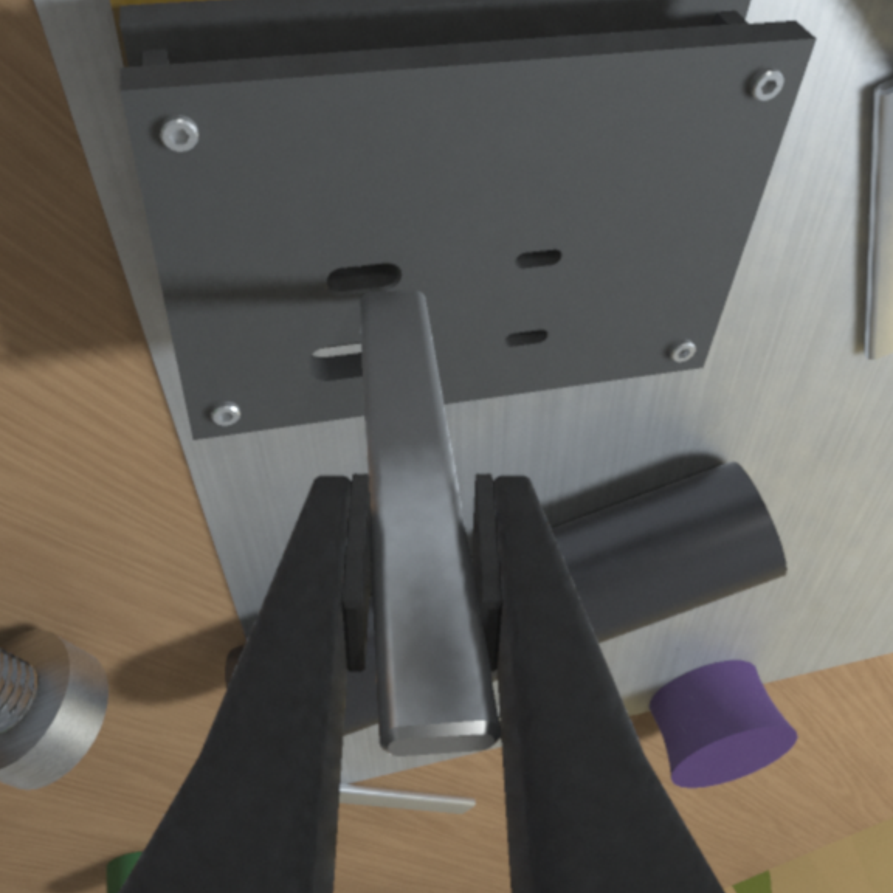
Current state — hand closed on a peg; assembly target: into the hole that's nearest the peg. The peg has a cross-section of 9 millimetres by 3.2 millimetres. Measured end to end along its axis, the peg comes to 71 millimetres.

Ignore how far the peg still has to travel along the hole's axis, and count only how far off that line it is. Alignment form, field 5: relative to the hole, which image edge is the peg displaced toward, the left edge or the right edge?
Right edge
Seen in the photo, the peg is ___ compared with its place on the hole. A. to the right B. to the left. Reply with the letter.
A
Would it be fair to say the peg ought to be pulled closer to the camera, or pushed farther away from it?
pulled
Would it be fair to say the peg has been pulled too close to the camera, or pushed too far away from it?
pushed
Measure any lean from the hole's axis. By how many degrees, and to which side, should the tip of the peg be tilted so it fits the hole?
5° to the left
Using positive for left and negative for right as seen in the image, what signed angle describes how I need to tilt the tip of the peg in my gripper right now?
5°
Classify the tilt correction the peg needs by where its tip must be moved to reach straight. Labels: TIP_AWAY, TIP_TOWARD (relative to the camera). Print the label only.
TIP_TOWARD
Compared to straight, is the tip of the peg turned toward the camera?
No
